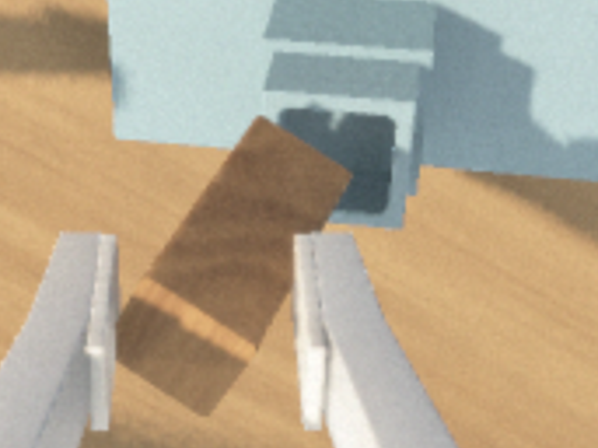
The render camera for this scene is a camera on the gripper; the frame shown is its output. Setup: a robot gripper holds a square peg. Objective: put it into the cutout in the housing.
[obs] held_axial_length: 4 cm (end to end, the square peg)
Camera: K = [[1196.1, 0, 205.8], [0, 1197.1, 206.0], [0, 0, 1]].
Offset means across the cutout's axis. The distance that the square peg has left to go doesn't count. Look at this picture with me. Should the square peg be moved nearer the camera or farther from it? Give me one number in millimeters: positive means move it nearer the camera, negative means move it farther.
-2.1 mm

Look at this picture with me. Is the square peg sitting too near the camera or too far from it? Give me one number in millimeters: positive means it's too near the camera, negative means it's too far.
+2.1 mm

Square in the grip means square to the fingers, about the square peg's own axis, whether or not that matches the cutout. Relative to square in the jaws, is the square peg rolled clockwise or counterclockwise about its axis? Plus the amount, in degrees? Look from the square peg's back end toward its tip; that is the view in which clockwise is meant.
24.6° clockwise

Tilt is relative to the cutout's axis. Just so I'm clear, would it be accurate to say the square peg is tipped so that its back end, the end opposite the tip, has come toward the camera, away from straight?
No

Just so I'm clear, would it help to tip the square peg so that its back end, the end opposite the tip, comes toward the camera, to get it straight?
Yes

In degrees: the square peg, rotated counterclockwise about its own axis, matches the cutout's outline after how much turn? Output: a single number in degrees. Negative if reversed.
25.6

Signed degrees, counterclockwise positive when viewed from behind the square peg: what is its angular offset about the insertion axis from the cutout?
-25.6

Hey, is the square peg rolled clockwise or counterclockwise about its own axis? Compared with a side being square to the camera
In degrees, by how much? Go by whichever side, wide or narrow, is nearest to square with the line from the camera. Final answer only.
1.0° clockwise

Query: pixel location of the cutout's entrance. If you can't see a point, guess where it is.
(334, 163)

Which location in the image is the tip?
(281, 180)

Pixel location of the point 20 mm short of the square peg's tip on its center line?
(233, 257)

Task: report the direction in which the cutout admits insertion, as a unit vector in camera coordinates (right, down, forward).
[0.18, -0.55, 0.82]

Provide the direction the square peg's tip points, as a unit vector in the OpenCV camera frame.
[0.38, -0.55, 0.74]

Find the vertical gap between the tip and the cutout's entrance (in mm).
11.3

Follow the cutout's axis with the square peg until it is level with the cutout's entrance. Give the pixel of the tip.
(290, 142)

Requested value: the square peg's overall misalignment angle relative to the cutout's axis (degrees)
12.6
